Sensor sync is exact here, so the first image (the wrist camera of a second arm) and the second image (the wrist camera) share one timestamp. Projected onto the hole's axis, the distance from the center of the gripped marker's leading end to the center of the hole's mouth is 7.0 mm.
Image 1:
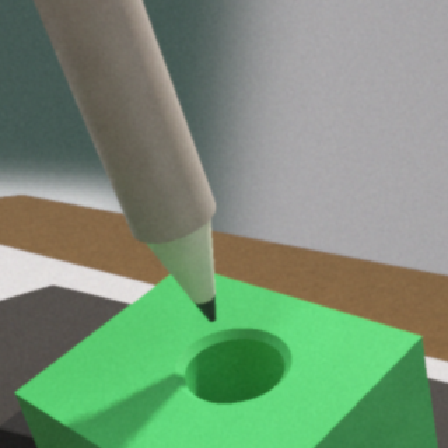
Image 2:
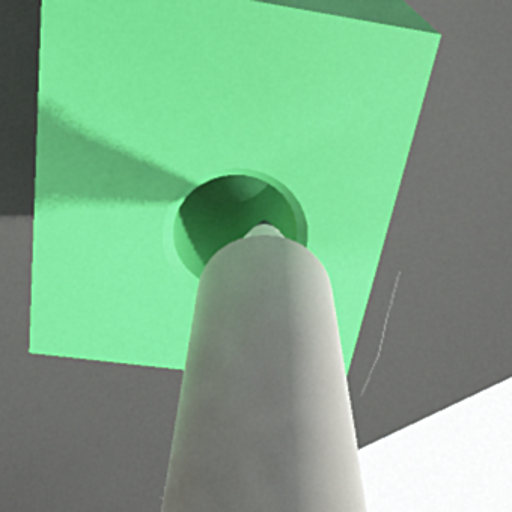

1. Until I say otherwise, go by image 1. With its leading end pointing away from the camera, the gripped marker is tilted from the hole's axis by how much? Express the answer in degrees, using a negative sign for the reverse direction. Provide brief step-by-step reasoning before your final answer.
If it were straight, the gripped marker would be seen about 55° from end-on
It's seen about 54° from end-on
Its tail end leans 55 - 54 = 1° toward the camera, so its leading end points away from the camera
Final answer: 1

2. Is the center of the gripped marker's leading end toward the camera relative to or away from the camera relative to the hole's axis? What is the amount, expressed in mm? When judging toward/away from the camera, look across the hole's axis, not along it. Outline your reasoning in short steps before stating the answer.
Image 1: leading end at (212, 319), hole at (231, 363)
Image 2: leading end at (264, 225), hole at (235, 238)
Let g be the gap along the axis, d the offset away from image 1's camera, and s the offset to the right in image 1
s ≈ -1.4 mm
In image 1 it looks 9.6 mm out along the axis: 0.79 g + 0.62 d = 9.6
In image 2 it looks -1.6 mm out along the axis: 0.42 g - 0.52 d + 0.74 s = -1.6
Solving: g = 6.9 mm, d = 6.7 mm
Final answer: 6.7 mm away

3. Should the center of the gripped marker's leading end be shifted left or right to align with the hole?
right

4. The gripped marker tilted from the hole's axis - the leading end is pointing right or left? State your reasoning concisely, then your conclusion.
Leading end at (212, 319)
50 mm back along its center line: (131, 111)
If it were straight, that would be at (152, 101)
The difference has a component of 23.5 px left
At about 5.49 px/mm, that's 23.5 / 5.49 = 4.3 mm
Its tail end leans asin(4.3 / 50) = 5° that way, so its leading end points right
Final answer: right
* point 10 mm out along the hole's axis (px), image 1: (221, 324)
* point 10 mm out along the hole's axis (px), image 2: (238, 265)
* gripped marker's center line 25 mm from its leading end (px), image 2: (264, 295)
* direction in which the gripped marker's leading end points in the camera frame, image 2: [0.00, -0.51, 0.86]
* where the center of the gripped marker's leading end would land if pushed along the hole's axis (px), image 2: (261, 207)
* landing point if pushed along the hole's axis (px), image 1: (219, 346)

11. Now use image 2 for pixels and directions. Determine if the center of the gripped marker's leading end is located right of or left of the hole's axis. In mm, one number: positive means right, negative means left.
4.8

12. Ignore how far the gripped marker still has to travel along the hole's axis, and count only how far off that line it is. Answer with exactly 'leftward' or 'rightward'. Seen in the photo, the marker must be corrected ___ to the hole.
leftward

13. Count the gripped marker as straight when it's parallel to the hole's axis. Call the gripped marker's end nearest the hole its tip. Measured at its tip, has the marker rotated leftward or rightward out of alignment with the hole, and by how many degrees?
Rightward, 4°

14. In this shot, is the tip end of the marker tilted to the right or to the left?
It's tilted to the right.
